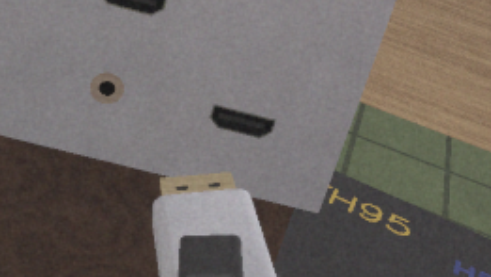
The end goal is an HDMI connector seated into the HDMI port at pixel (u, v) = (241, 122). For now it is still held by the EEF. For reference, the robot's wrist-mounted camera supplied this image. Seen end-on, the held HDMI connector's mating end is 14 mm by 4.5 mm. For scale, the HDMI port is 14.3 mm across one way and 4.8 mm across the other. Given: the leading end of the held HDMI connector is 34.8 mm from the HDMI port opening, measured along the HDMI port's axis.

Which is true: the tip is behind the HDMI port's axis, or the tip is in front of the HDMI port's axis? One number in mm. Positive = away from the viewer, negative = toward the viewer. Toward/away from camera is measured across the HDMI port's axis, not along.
-5.7
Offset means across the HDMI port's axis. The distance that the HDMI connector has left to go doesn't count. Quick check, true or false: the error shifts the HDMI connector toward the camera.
True
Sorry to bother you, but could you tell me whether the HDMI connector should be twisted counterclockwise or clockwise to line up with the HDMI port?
Clockwise
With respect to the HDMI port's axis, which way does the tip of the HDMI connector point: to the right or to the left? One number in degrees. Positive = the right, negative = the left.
-7
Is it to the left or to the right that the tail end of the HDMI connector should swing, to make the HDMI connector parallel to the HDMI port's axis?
Left
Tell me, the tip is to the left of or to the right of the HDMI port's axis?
Left
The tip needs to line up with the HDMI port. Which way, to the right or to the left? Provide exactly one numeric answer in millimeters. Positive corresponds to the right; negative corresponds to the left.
10.4
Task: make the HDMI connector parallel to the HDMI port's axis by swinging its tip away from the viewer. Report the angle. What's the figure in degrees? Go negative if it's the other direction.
2
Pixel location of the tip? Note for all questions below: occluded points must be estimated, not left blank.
(195, 184)
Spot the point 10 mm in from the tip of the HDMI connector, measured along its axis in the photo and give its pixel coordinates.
(202, 214)
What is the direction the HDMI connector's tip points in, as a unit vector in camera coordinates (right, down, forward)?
[-0.15, -0.30, 0.94]
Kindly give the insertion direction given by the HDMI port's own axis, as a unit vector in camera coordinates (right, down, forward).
[-0.02, -0.28, 0.96]
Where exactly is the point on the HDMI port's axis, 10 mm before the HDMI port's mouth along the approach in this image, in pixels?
(243, 144)
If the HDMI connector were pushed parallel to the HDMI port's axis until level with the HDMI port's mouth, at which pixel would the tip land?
(195, 102)
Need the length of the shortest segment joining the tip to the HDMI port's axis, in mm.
11.8 mm
